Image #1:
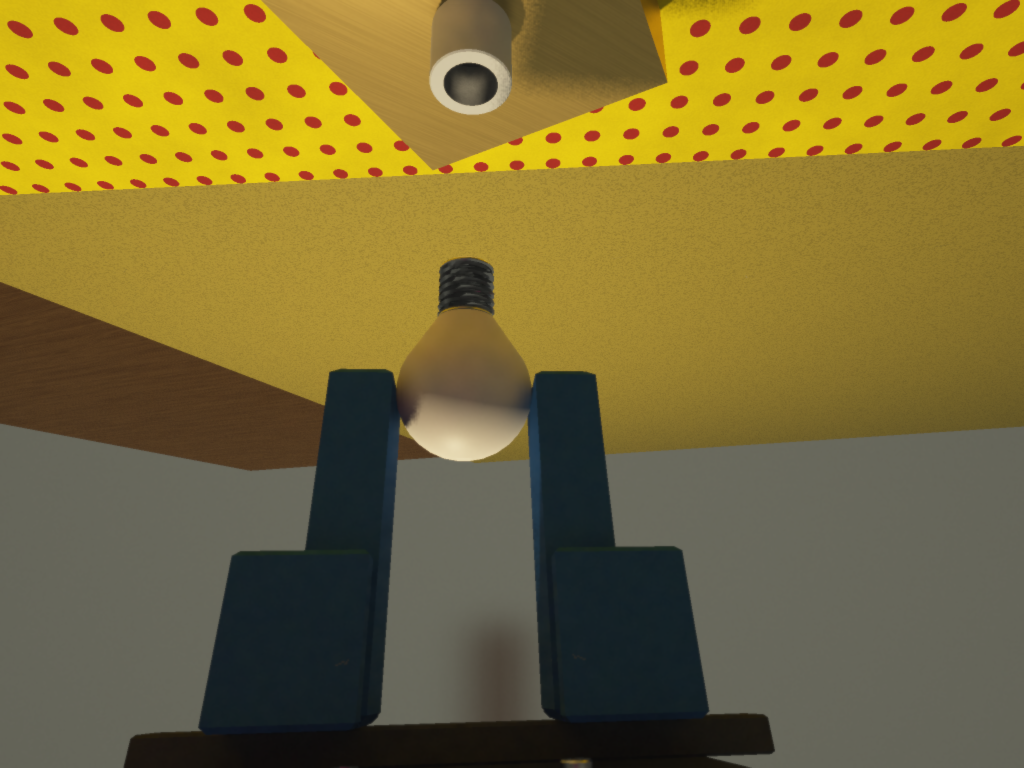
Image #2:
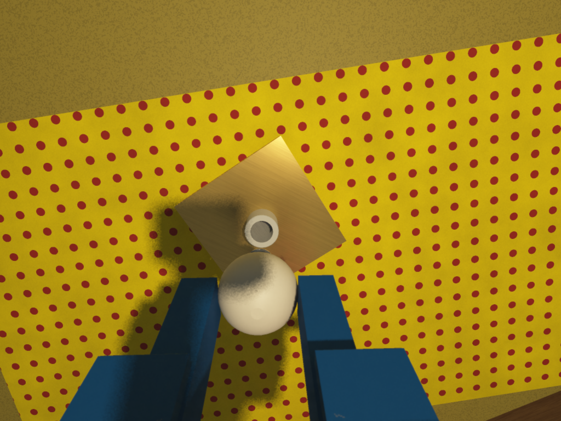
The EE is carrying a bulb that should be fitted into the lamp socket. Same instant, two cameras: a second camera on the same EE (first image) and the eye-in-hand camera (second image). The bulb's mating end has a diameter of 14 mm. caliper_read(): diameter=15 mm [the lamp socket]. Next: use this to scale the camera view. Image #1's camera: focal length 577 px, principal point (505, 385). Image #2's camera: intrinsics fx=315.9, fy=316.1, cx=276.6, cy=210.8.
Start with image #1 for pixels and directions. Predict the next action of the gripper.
Move the bulb 1.7 mm toward the viewer. Then guide it straight in.
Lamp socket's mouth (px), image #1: (470, 85)
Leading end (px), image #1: (466, 269)
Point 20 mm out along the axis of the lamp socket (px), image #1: (469, 145)
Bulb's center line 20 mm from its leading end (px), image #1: (465, 344)
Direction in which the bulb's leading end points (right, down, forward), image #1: [0.00, -0.96, 0.29]
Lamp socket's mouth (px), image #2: (261, 231)
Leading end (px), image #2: (260, 261)
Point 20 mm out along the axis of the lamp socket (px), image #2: (261, 241)
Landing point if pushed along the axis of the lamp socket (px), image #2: (261, 229)
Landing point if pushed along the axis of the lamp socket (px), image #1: (470, 90)
